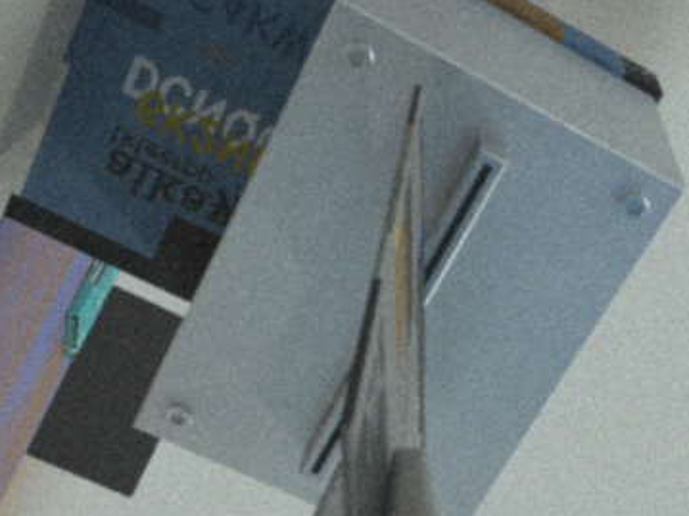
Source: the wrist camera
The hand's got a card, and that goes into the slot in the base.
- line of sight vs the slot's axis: 26°

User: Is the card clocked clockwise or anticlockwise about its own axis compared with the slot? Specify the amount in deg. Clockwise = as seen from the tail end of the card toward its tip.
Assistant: anticlockwise, 28°

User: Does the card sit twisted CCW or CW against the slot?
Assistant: It sits twisted 28° CCW.
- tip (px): (421, 281)
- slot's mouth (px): (396, 329)
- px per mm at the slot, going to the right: 7.2

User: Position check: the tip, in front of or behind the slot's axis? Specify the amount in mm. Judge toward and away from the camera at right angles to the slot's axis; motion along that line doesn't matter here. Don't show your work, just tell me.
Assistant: in front, 8 mm
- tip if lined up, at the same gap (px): (395, 329)
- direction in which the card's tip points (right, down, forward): [-0.03, -0.48, 0.88]
